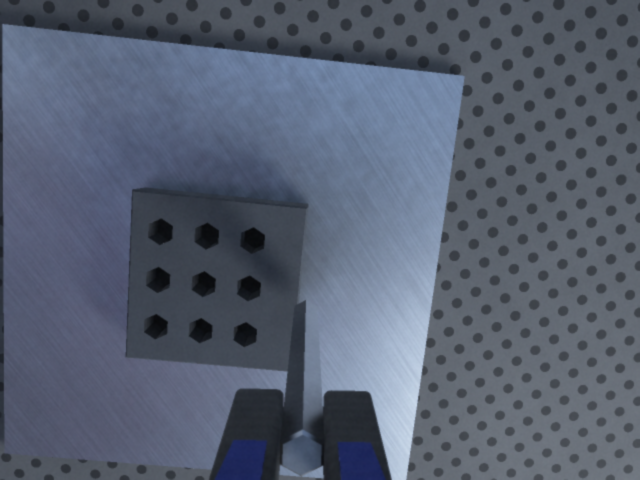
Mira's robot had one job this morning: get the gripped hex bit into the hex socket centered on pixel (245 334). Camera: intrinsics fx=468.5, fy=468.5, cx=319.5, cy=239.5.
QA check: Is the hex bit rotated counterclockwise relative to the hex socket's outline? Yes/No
Yes

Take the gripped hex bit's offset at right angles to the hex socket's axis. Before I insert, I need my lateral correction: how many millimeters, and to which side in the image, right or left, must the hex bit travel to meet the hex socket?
20 mm, left

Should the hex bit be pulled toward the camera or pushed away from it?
pushed

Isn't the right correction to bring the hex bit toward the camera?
No

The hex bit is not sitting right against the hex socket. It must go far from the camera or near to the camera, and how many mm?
Far from the camera, by 16 mm.
